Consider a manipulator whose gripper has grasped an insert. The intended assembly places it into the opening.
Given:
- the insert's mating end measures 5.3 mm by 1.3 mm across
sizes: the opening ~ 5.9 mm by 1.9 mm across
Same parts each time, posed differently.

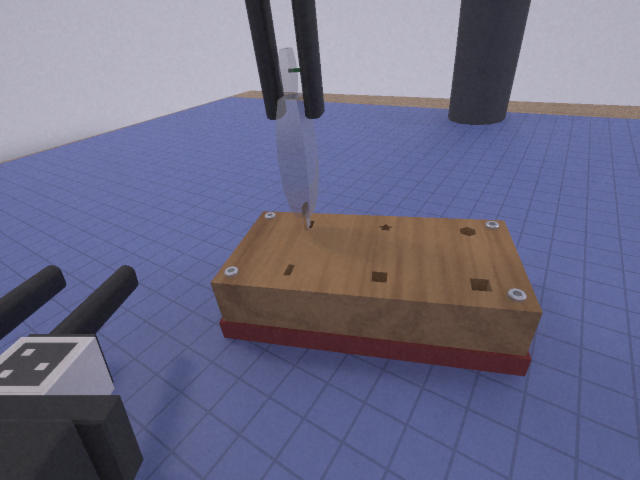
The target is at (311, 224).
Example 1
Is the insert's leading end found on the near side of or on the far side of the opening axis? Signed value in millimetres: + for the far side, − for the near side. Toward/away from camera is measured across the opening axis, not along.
-4.2

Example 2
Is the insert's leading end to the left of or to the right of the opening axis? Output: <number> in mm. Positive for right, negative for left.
-1.6

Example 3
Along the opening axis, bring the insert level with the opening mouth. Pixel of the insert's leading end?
(307, 229)

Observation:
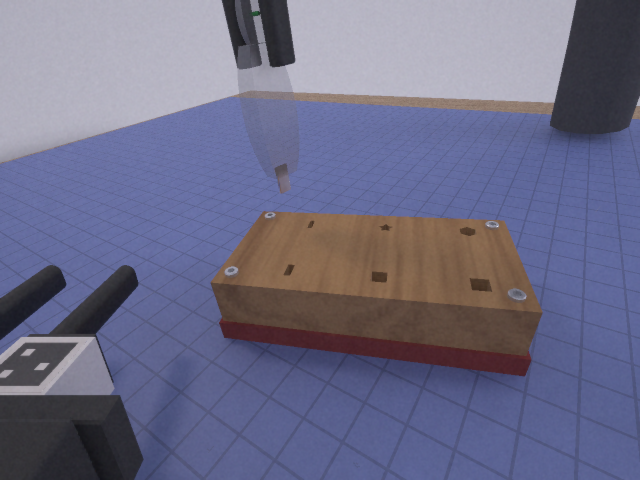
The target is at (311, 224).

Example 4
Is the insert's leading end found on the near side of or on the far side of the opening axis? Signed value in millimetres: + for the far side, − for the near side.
-0.8

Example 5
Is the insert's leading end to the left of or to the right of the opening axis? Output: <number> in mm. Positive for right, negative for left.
-8.5

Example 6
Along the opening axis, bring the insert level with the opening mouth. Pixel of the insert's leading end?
(291, 227)

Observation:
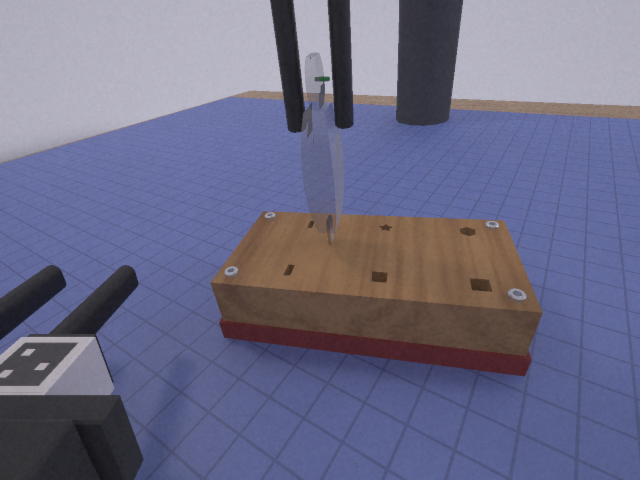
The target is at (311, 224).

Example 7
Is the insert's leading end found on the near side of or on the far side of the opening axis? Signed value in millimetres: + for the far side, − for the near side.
-14.8

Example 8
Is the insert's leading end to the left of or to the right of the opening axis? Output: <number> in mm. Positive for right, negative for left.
7.4

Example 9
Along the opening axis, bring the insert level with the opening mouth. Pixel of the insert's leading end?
(331, 241)

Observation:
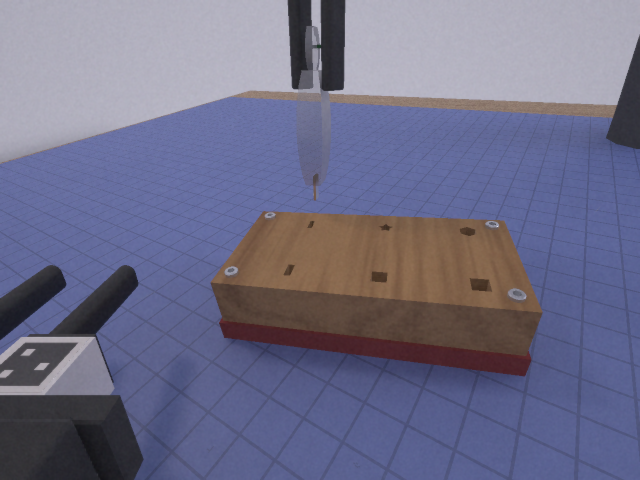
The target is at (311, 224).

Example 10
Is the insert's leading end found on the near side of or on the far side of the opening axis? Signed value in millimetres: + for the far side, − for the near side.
11.1

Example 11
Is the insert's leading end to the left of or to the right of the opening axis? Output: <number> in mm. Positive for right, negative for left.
3.4

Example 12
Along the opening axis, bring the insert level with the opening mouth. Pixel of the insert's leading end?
(317, 211)

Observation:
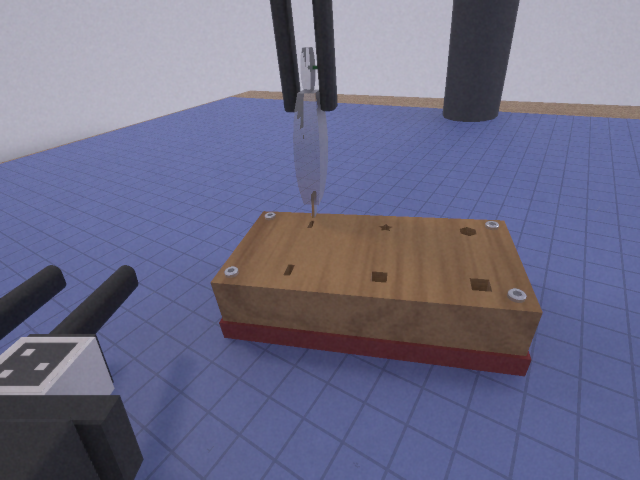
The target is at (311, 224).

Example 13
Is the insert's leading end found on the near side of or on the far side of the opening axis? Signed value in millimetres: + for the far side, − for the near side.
7.0

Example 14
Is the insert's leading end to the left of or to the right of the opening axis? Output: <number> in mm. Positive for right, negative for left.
1.9

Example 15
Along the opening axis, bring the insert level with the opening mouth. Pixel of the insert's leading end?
(314, 215)

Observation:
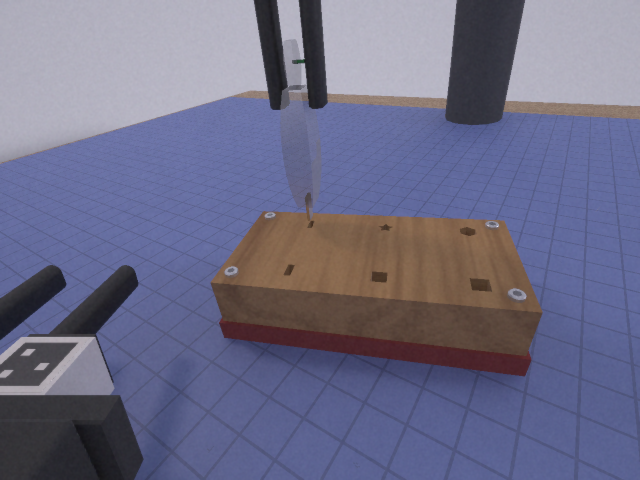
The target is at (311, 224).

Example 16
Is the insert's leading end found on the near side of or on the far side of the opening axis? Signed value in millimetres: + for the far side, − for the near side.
0.0

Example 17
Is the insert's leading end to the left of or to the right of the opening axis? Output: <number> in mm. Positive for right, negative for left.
0.0

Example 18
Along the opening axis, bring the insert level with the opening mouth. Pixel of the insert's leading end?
(311, 224)
